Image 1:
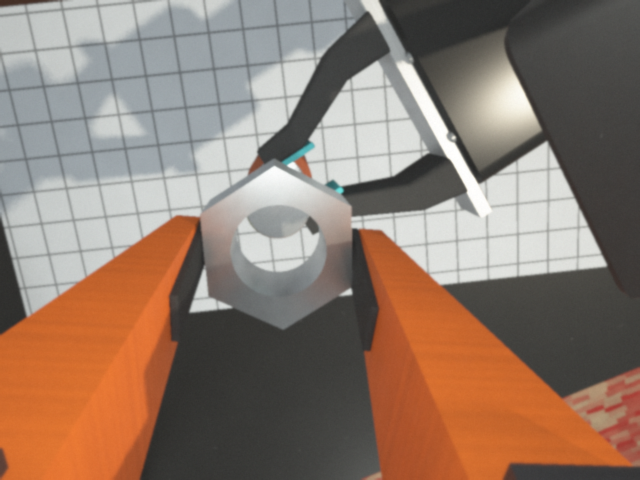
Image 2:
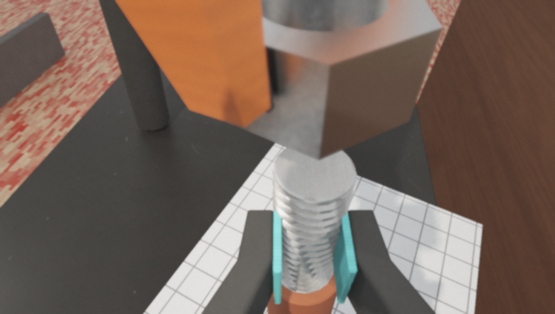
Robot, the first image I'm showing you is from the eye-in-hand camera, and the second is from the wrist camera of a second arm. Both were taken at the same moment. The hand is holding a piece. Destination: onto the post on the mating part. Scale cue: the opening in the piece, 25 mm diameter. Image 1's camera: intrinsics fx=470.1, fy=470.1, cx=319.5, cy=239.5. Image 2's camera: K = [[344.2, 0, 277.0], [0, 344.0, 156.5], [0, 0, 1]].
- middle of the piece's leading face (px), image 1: (278, 232)
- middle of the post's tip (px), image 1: (277, 207)
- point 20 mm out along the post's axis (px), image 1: (276, 220)
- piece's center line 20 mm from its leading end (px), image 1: (279, 251)
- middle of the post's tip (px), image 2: (314, 167)
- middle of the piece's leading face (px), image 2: (312, 89)
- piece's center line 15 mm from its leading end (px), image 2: (317, 27)
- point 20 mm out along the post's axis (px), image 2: (320, 110)
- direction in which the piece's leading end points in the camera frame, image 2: [0.01, 0.68, 0.73]
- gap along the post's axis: 25.2 mm
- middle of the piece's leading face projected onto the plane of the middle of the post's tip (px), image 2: (306, 165)
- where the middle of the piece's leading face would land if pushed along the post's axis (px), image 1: (279, 214)
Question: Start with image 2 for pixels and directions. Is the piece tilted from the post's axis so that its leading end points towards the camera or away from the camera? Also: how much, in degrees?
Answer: away, 1.8 deg
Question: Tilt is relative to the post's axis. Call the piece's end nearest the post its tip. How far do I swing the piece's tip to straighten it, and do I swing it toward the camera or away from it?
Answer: 1.8°, toward the camera
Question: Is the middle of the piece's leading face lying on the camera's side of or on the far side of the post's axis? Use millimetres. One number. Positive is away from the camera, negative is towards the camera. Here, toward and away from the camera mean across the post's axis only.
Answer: 0.4
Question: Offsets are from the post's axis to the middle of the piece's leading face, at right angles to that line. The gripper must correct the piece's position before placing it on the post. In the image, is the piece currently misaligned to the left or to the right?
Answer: To the left
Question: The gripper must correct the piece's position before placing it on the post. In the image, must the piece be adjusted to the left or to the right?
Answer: To the right
